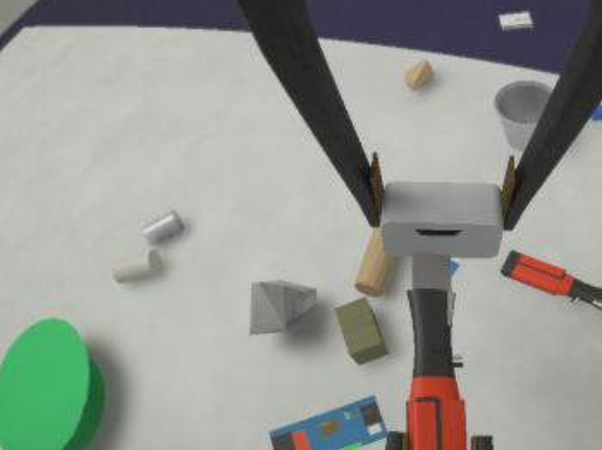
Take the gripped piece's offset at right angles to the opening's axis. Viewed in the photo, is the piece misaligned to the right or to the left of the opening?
Left
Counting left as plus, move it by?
-2.3 mm
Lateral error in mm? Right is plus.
-2.3 mm
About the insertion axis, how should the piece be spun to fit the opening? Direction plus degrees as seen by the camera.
CCW 20°
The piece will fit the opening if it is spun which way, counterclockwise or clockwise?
counterclockwise
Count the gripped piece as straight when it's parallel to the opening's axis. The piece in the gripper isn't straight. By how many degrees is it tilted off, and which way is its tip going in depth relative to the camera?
8°, tip toward the camera
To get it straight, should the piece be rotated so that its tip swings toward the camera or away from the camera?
Away from the camera
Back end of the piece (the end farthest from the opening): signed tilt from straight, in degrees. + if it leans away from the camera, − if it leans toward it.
8°
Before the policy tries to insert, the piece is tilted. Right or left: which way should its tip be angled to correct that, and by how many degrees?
Right, 4 degrees
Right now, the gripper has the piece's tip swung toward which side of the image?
Left
